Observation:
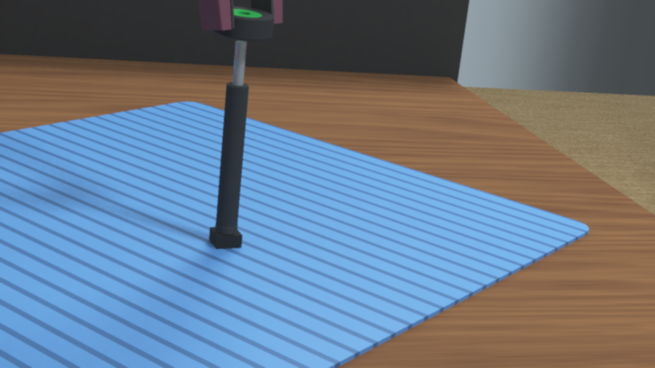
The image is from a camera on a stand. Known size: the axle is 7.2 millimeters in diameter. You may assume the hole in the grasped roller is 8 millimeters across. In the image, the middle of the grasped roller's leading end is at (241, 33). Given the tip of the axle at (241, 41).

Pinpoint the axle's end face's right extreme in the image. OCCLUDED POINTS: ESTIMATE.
(246, 42)

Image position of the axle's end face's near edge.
(241, 42)

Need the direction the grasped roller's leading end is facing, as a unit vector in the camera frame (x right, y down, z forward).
[-0.15, 0.93, 0.34]

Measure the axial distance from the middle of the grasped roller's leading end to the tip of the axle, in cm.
0.6 cm

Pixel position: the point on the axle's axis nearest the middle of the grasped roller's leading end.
(241, 32)

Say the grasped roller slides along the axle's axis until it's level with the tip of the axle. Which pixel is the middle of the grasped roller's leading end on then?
(241, 42)

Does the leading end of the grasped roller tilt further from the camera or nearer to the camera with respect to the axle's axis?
Further

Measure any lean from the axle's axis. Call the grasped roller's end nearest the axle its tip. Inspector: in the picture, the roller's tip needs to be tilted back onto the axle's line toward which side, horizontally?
Right

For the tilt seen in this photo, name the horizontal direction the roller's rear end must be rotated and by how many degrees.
Left, 2.3°

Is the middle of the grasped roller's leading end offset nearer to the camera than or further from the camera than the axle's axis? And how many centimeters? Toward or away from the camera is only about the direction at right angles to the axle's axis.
Can't tell exactly from this view: probably between 0.9 cm nearer and 0.6 cm further. I'd look again from closer, or from another side.
